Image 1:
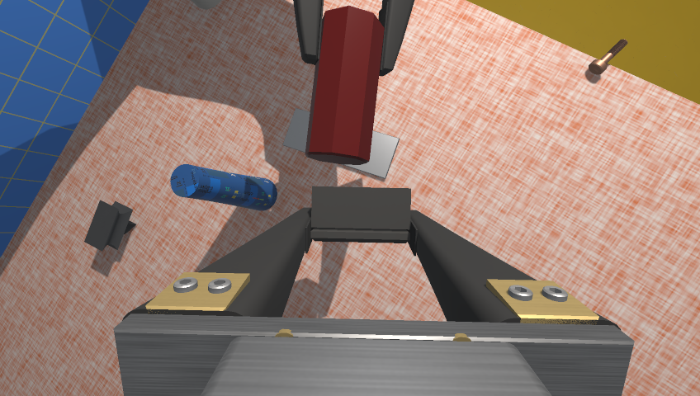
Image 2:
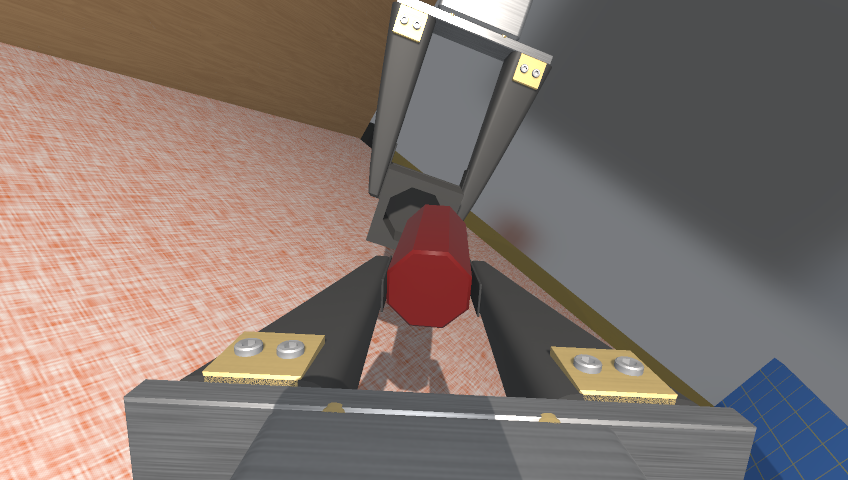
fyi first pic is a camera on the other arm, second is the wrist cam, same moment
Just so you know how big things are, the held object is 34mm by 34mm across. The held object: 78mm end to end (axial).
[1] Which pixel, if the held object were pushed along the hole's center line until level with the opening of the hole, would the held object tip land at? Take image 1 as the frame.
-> (335, 188)
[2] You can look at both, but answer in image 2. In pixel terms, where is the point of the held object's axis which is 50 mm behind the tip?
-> (431, 265)
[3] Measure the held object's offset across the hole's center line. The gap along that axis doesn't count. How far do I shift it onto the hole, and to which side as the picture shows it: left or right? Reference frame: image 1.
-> 13.6 mm to the right
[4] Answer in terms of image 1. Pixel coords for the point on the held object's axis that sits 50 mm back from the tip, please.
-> (346, 72)
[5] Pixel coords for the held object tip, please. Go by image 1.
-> (336, 160)
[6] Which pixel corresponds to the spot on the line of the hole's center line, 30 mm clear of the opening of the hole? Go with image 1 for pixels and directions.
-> (361, 136)
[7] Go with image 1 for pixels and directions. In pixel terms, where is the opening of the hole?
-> (360, 189)
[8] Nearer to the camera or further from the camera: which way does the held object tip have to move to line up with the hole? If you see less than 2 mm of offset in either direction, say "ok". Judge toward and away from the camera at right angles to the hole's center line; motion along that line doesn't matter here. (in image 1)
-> ok
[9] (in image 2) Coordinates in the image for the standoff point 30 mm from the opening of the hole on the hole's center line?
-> (413, 234)
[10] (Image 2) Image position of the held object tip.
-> (435, 232)
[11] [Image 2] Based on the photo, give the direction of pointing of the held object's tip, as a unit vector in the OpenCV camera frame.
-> [0.07, -0.32, 0.94]
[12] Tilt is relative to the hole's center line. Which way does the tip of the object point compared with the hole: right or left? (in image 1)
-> Left
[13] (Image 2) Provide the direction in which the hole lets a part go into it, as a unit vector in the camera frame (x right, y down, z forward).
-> [-0.02, -0.35, 0.94]
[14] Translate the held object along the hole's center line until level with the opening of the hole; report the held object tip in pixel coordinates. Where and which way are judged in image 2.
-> (434, 224)
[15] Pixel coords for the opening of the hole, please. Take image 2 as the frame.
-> (414, 218)
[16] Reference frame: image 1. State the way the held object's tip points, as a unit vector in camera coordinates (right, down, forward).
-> [-0.11, 0.99, -0.02]
